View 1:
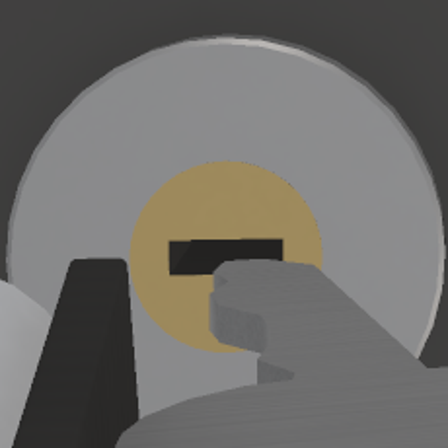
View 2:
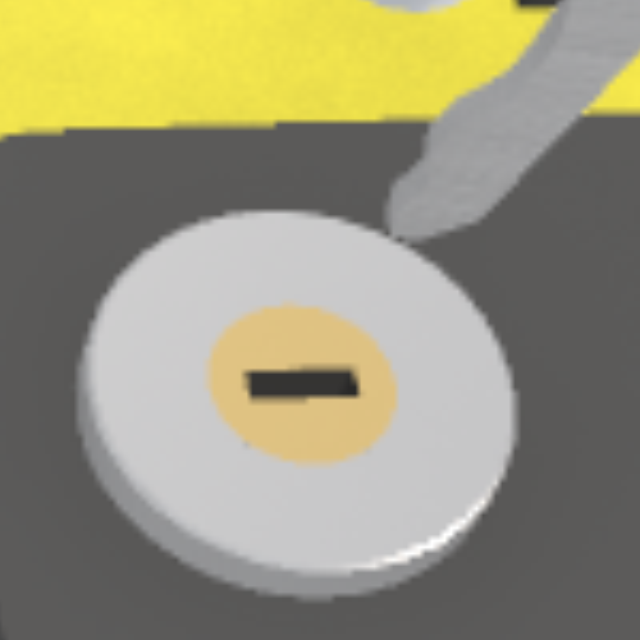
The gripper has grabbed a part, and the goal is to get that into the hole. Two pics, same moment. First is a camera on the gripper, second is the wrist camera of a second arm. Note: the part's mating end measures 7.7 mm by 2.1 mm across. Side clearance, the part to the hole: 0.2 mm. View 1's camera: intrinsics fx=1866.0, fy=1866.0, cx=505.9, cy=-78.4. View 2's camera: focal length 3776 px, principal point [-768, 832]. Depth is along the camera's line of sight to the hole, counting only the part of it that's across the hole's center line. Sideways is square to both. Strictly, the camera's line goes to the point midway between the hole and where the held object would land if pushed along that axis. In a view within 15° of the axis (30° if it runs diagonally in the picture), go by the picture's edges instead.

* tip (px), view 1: [243, 276]
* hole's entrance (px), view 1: [226, 256]
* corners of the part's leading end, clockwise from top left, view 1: [224, 261], [261, 258], [262, 291], [225, 294]
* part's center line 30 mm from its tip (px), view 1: [349, 397]
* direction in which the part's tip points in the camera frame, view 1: [-0.30, -0.01, 0.95]
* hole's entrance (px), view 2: [301, 384]
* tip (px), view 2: [402, 226]
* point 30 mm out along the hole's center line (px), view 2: [423, 133]
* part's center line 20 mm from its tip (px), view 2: [568, 49]
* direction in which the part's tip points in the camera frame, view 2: [-0.26, 0.43, 0.86]
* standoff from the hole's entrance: 16.9 mm
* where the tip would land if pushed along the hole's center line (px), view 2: [336, 361]
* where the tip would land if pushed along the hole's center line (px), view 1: [265, 230]

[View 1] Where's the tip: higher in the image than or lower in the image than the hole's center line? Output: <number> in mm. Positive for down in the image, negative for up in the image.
-1.8

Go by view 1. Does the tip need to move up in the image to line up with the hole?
no

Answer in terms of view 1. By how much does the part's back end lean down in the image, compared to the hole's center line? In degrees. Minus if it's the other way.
0

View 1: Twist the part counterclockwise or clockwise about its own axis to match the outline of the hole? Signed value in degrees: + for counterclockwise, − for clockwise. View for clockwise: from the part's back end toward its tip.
0

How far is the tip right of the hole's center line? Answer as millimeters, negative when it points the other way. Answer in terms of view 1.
+2.8

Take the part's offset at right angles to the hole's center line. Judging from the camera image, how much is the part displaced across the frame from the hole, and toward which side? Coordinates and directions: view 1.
2.8 mm toward the right

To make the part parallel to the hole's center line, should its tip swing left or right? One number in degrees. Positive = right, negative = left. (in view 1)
+15

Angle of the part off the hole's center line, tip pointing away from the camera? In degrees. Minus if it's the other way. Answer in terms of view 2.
-7

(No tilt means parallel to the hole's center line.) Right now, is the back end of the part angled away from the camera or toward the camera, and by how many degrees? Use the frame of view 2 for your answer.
Away from the camera, 7 degrees
